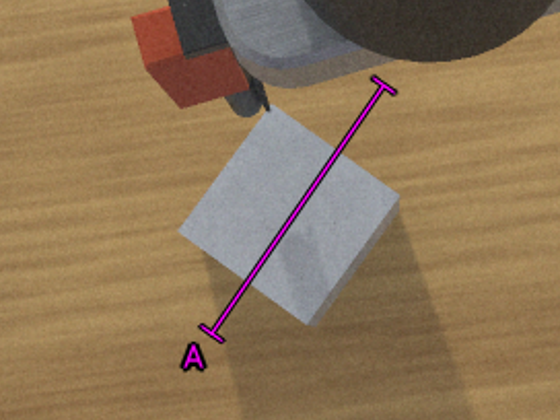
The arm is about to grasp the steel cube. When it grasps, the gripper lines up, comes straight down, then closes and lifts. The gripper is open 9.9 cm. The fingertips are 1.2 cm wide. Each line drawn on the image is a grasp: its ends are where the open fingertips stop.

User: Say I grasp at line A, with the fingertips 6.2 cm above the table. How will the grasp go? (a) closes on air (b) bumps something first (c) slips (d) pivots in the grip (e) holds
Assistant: a
